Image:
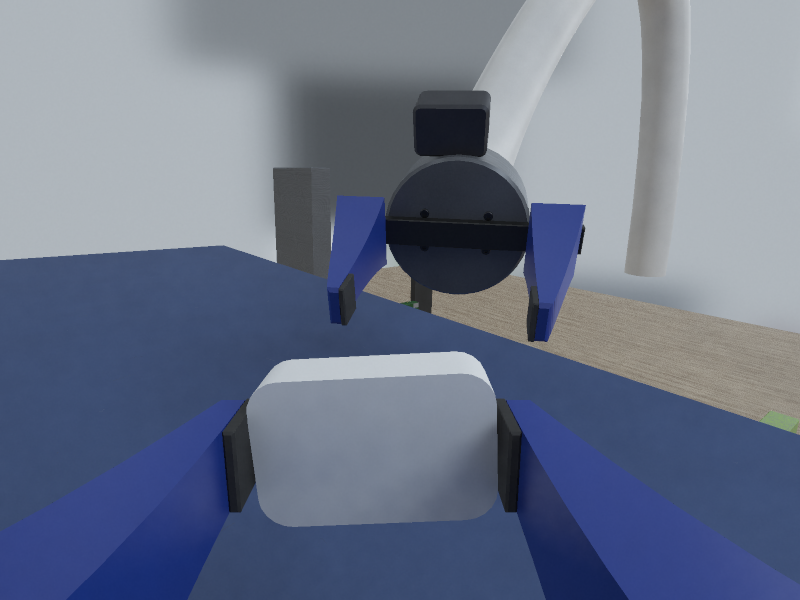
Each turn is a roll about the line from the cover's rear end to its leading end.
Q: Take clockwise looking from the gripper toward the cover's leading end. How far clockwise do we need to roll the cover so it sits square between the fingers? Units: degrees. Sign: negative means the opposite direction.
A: 3

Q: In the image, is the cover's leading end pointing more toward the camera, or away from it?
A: away
